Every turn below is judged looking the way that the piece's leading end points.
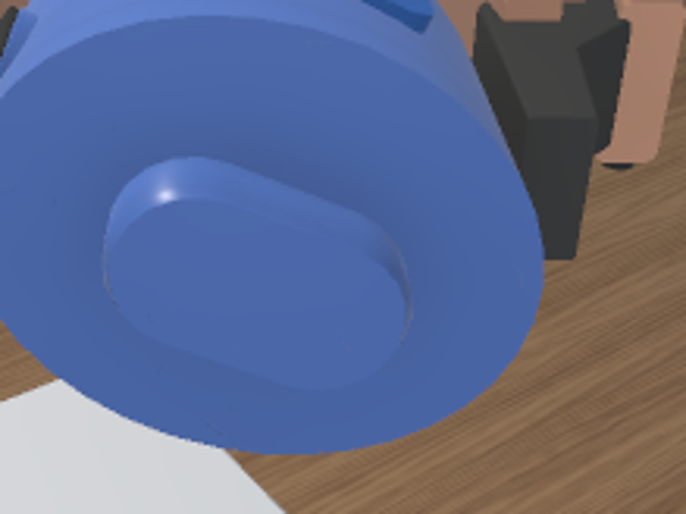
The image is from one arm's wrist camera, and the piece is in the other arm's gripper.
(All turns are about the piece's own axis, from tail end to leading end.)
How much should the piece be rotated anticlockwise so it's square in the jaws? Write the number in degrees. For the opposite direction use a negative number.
-24
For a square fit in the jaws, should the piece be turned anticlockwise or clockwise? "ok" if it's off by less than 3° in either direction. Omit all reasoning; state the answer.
Clockwise
